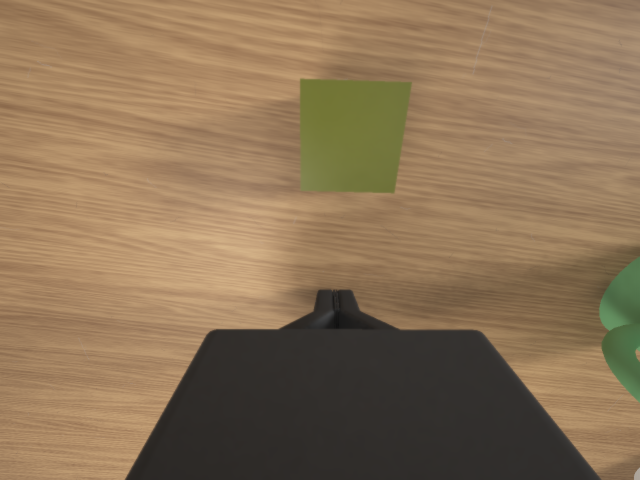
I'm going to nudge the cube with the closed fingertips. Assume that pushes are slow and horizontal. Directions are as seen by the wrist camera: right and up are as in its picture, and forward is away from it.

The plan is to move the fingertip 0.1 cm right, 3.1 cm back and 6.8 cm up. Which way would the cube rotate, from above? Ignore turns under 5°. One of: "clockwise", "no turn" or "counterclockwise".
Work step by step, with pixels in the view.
The push goes from (334, 302) to (343, 159).
In the view, it goes mostly up.
The center of mass is at (346, 139).
The push's line passes through the center of mass.
Pushing up, through the center of mass, slides it with almost no turn.
Answer: no turn
